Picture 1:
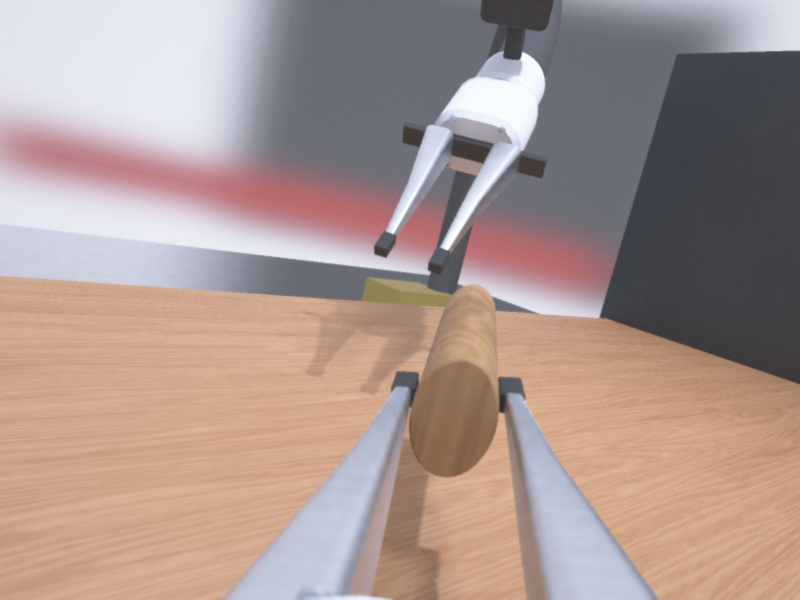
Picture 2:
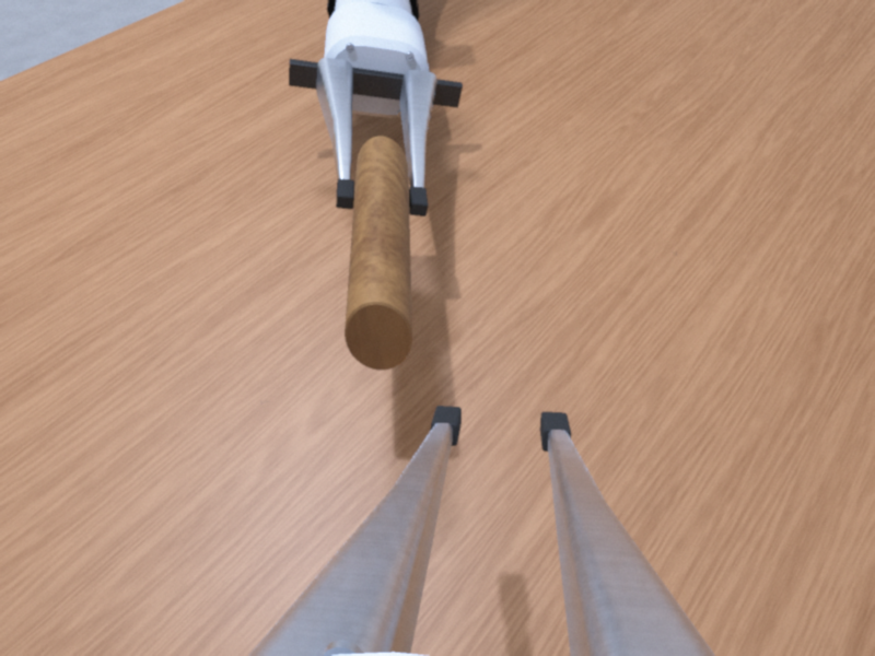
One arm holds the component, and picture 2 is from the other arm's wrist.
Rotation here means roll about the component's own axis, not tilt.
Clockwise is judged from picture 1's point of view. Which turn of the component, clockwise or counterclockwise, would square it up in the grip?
Counterclockwise
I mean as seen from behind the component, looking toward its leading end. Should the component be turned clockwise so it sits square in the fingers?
No
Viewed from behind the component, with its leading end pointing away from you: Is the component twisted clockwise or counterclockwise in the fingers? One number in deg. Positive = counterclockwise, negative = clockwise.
-11
